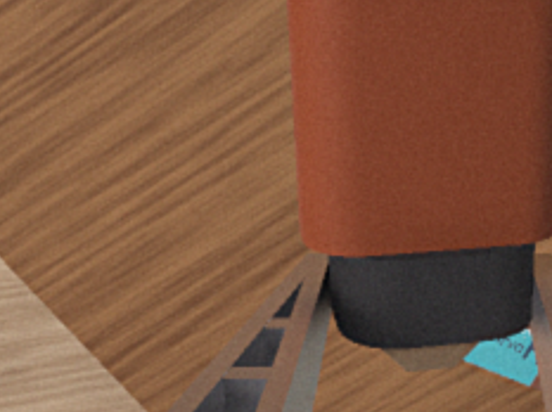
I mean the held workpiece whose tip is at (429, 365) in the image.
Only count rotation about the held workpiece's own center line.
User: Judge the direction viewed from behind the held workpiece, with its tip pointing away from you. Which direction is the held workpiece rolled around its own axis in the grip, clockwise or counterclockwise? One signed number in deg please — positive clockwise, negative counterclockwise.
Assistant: -12
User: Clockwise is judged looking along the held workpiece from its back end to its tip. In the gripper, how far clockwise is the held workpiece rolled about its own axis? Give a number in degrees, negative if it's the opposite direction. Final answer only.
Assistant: -12
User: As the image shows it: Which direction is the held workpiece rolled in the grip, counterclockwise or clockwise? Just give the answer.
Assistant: Counterclockwise
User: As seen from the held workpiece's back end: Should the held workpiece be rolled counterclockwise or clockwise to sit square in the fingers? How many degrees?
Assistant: Clockwise, 12°
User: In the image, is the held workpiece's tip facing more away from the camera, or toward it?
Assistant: Away
